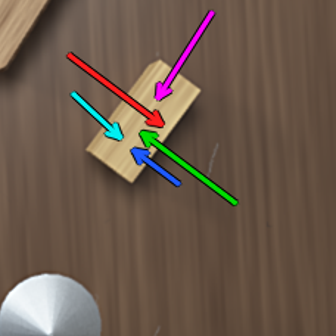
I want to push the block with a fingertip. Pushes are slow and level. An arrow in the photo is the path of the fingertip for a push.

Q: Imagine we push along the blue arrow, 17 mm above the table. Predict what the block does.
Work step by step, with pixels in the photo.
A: The push goes from [178, 183] to [134, 150].
In the photo, it goes mostly left.
The center of mass is at [141, 121].
The push's line passes below the center of mass.
Pushing left, below the center of mass, turns it clockwise.
Answer: It slides, and turns clockwise by about 25° (seen from above).
